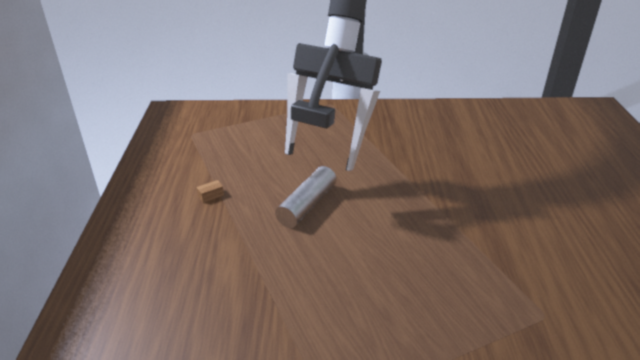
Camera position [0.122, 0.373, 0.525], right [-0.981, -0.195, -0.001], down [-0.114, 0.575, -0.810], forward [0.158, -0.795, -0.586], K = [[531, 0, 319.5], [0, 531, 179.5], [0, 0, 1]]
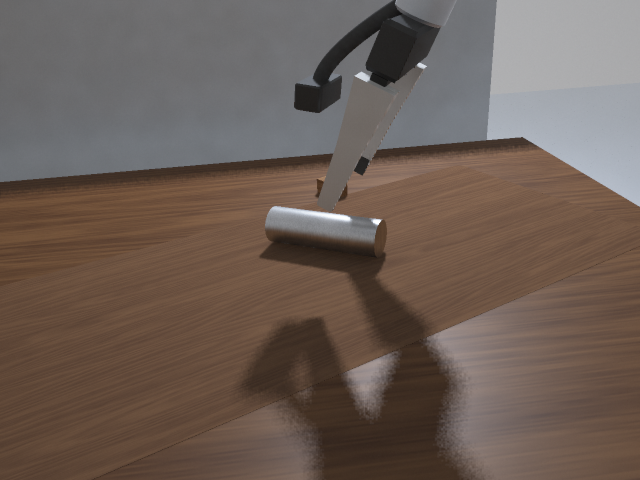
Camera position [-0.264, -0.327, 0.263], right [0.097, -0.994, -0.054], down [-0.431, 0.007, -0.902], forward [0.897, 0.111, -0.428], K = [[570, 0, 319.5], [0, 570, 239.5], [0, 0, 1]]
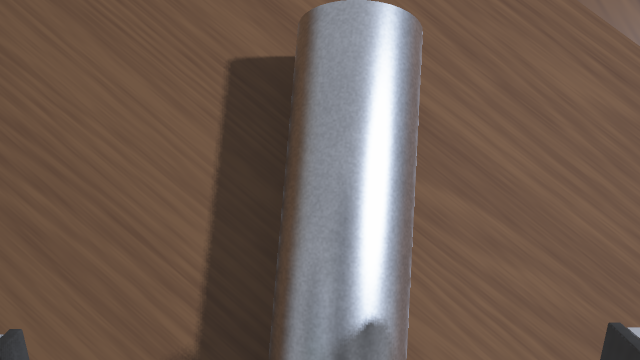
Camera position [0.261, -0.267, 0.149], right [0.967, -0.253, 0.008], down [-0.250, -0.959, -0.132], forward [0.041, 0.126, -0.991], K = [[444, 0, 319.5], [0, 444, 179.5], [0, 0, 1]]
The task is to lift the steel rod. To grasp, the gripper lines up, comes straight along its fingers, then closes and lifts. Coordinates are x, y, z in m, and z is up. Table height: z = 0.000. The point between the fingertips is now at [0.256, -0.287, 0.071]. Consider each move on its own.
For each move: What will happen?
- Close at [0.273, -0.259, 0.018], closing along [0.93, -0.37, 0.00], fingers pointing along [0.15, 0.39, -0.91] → It's held firmly, and lifts cleanly.
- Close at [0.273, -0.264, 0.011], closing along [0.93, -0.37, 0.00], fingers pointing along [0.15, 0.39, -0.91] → It's held firmly, and lifts cleanly.
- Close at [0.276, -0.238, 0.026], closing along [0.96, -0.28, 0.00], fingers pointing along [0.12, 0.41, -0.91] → It slips out of the fingers as they lift.
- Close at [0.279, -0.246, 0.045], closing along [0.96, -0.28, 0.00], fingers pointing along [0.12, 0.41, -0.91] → The fingers miss it, and close on air.
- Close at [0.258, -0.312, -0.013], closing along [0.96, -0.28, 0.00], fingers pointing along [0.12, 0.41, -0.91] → A finger hits the table on the way in.
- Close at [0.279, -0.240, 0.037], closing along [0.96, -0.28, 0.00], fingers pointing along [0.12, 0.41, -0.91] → It slips out of the fingers as they lift.
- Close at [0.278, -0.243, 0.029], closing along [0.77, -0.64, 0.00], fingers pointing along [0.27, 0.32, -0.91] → It slips out of the fingers as they lift.
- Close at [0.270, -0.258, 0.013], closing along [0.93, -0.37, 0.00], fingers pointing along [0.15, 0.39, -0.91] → It's held firmly, and lifts cleanly.
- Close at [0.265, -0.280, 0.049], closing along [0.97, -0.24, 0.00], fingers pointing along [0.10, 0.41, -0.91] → The fingers miss it, and close on air.
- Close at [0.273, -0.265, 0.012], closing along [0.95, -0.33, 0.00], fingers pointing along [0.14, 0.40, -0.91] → It's held firmly, and lifts cleanly.
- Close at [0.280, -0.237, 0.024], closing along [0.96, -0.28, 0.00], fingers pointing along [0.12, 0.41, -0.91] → It slips out of the fingers as they lift.
